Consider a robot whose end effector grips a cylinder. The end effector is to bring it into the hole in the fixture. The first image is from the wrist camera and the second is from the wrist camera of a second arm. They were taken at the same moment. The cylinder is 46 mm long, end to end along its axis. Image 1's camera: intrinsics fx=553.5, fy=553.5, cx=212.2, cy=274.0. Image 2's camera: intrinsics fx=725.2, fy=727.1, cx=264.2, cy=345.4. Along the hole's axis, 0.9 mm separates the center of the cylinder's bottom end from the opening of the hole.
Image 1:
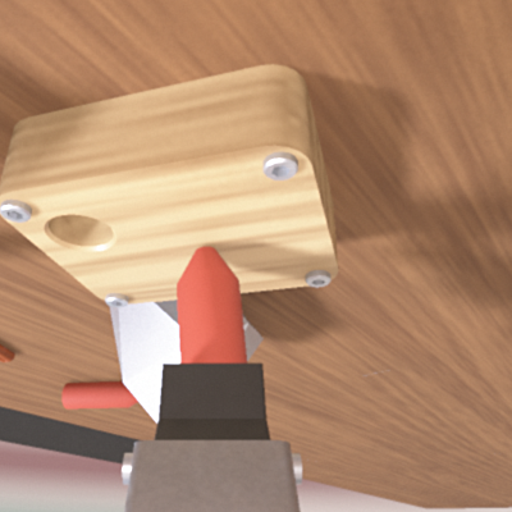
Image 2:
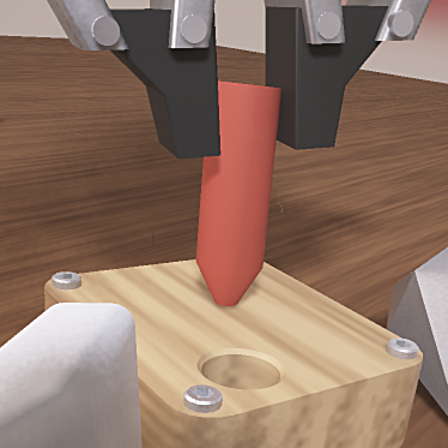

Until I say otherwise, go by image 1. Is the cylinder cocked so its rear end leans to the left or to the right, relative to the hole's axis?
right
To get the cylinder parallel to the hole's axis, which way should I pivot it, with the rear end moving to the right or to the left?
left
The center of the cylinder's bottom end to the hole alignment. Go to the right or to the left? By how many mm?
left, 29.4 mm
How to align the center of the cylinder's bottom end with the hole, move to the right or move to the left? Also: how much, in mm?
left, 29.4 mm
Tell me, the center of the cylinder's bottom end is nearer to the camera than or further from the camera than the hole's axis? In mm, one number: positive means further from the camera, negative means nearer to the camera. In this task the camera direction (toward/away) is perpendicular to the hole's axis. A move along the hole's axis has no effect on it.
+0.3
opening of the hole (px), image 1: [80, 234]
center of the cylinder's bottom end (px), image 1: [205, 251]
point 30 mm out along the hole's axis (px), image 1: [60, 357]
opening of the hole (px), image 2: [241, 367]
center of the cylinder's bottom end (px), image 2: [226, 302]
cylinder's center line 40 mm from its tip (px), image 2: [243, 114]
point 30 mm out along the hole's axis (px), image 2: [259, 210]
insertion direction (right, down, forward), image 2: [-0.11, 0.90, 0.42]
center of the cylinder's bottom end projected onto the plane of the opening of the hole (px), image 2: [225, 306]
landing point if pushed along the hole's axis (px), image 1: [205, 248]
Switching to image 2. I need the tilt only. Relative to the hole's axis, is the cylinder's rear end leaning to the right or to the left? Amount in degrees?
0 degrees
